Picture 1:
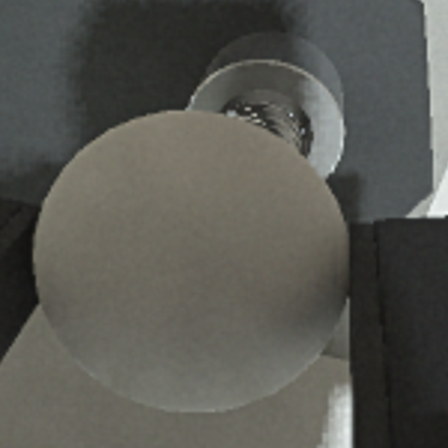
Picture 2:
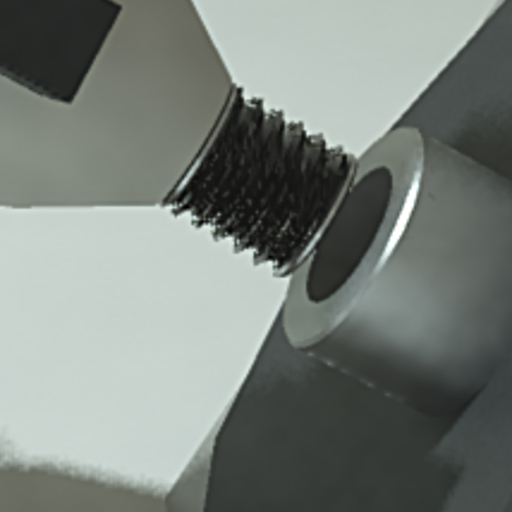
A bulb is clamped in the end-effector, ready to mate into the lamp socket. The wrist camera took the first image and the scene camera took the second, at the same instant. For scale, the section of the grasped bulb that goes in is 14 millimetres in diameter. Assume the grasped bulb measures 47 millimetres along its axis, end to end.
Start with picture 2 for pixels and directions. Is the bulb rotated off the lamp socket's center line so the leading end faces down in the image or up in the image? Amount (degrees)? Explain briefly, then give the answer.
Leading end at [319, 218]
20 mm back along its center line: [136, 108]
If it were straight, that would be at [135, 118]
The difference has a component of 9.7 px up in the image
At about 10.84 px/mm, that's 9.7 / 10.84 = 0.9 mm
Its back end leans asin(0.9 / 20) = 3° that way, so its leading end points down in the image
Answer: down, 3°
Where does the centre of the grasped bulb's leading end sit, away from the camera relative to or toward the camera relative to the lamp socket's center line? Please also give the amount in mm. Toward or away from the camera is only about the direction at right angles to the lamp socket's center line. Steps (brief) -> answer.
Picture 2: leading end at [319, 218], lamp socket at [348, 234]
Picture 1: leading end at [260, 144], lamp socket at [263, 135]
Let g be the gap along the axis, d the offset away from picture 2's camera, and s the offset downward in picture 2
s ≈ 0.0 mm
In picture 2 it looks 3.1 mm out along the axis: 0.95 g + 0.31 d = 3.1
In picture 1 it looks 0.0 mm across the axis (right is positive): -0.98 d + 0.19 s = 0.0
Solving: g = 3.3 mm, d = 0.0 mm
Answer: 0.0 mm
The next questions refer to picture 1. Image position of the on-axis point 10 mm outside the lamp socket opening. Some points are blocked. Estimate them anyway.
[255, 166]
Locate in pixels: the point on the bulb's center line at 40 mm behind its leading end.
[165, 305]
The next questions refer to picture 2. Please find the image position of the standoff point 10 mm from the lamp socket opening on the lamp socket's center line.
[257, 185]
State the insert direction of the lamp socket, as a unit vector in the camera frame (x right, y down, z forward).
[0.86, 0.46, 0.21]
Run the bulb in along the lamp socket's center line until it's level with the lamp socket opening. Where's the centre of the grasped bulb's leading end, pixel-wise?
[348, 233]
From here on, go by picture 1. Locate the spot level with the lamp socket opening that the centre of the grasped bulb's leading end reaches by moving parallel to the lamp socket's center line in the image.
[262, 135]
